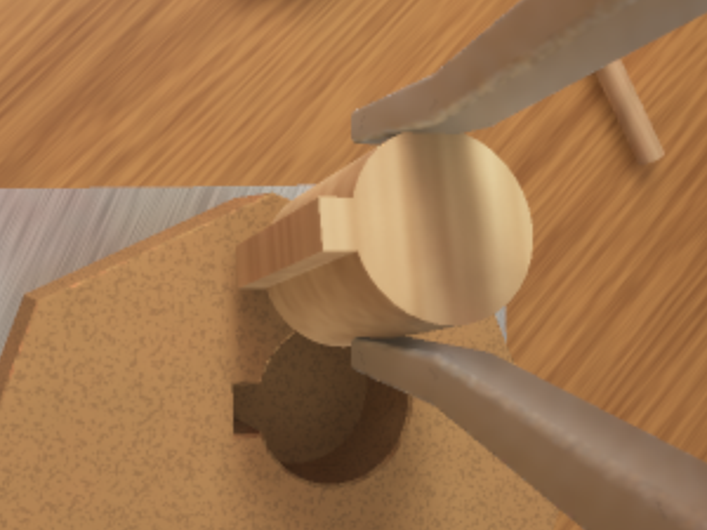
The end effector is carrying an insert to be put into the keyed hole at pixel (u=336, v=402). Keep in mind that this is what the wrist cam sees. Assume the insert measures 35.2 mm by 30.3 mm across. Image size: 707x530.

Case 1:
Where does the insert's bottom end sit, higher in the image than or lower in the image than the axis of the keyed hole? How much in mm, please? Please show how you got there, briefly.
Leading end at [337, 266], keyed hole at [336, 402]
Gap along the axis ≈ 3.0 mm
Pushed straight in, it lands at [330, 266]
Its miss has a component of 132.3 px up in the image
Scale that way ≈ 5.22 px/mm
Offset = 132.3 / 5.22 = 25.3 mm
So: 25.3 mm higher
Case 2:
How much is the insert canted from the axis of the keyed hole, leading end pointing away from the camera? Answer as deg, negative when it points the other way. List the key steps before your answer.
Leading end at [337, 266]
30 mm back along its center line: [418, 234]
If it were straight, that would be at [421, 270]
The difference has a component of 8.3 px closer to the camera
At about 5.72 px/mm, that's 8.3 / 5.72 = 1.5 mm
Its back end leans asin(1.5 / 30) = 3° that way, so its leading end points farther from the camera
So: 3
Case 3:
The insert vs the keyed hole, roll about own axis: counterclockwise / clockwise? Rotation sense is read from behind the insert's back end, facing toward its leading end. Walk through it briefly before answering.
Across its leading end, its midline runs from [331, 189] to [344, 346]
Matched to the keyed hole, that would run from [329, 189] to [346, 346]
So it's rolled about 2° clockwise
So: clockwise
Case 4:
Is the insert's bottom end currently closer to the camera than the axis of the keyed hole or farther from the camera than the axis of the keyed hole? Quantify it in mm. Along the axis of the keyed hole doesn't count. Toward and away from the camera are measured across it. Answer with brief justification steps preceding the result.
Leading end at [337, 266], keyed hole at [336, 402]
Gap along the axis ≈ 3.0 mm
Pushed straight in, it lands at [330, 266]
Its miss has a component of 33.4 px closer to the camera
Scale that way ≈ 4.77 px/mm
Offset = 33.4 / 4.77 = 7.0 mm
So: 7.0 mm closer
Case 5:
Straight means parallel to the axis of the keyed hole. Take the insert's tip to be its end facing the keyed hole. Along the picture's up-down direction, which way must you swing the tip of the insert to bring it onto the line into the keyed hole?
Upward
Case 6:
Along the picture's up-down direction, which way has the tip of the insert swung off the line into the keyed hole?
Downward
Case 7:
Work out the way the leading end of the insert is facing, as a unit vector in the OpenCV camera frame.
[-0.26, 0.19, 0.95]
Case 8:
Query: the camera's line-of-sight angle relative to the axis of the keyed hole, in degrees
27
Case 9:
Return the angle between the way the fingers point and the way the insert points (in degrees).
11
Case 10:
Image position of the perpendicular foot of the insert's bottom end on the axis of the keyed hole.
[343, 405]
